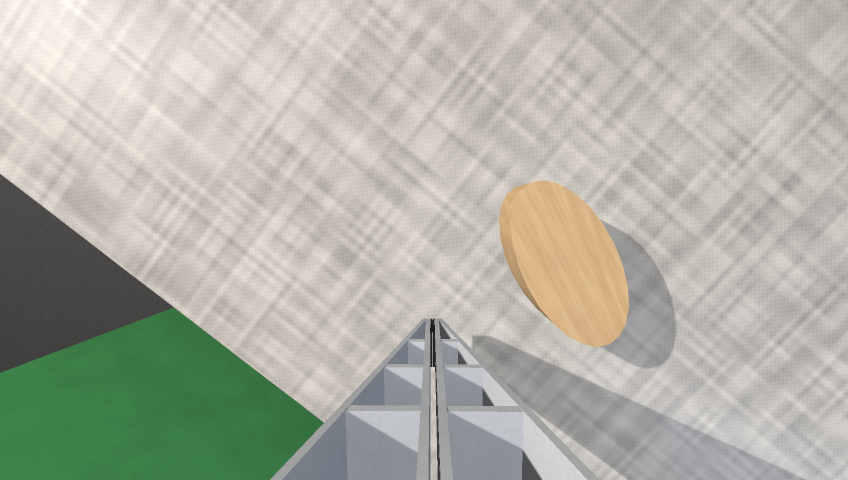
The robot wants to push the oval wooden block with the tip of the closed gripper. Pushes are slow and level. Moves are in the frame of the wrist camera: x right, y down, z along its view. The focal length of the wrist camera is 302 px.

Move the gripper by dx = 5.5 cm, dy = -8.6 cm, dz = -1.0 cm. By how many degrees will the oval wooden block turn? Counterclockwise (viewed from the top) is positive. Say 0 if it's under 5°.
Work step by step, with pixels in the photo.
The push goes from (432, 335) to (554, 151).
In the photo, it goes mostly up.
The center of mass is at (559, 261). Projected to the push's height, it's at (563, 262).
The push's line passes left of the center of mass.
Pushing up, left of the center of mass, turns it clockwise.
Answer: -28
